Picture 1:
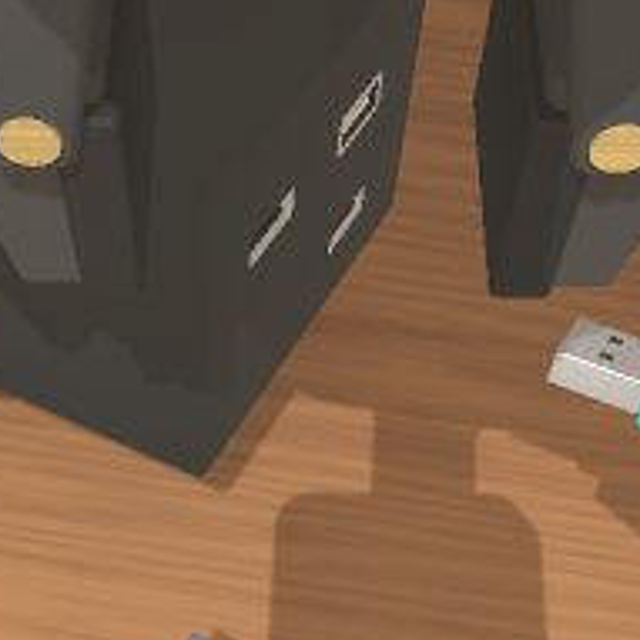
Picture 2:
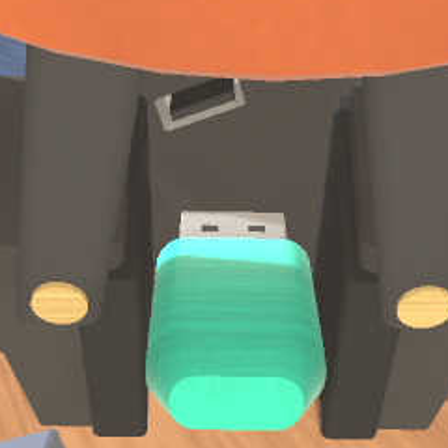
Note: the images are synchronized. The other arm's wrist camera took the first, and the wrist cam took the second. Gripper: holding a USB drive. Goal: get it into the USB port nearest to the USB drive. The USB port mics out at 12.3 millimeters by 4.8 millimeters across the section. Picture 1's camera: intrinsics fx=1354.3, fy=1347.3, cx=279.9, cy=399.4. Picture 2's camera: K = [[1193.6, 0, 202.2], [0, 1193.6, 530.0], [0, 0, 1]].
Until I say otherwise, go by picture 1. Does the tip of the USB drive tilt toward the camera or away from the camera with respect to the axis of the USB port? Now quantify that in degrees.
1 deg away
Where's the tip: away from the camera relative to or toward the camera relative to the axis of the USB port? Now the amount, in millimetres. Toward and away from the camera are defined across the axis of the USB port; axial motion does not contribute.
5.2 mm away
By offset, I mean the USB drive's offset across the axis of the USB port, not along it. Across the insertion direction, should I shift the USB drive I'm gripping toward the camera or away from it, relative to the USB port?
I should shift it toward the camera.
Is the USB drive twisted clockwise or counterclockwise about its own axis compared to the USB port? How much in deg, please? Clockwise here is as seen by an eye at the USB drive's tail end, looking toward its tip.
20 deg clockwise
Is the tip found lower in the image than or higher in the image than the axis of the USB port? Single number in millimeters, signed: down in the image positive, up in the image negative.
1.0
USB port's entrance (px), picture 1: [272, 227]
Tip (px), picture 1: [562, 348]
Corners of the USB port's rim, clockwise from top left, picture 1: [294, 186], [291, 213], [249, 269], [251, 241]
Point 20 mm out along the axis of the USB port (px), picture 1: [412, 281]
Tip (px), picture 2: [232, 229]
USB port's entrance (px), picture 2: [200, 102]
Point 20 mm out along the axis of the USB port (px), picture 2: [198, 147]
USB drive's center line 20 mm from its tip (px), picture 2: [233, 298]
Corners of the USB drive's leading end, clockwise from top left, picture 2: [181, 210], [284, 212], [282, 248], [181, 247]
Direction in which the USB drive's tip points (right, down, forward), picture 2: [0.01, -0.57, 0.82]
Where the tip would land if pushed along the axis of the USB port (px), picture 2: [228, 124]
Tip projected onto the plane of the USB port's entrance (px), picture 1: [280, 239]
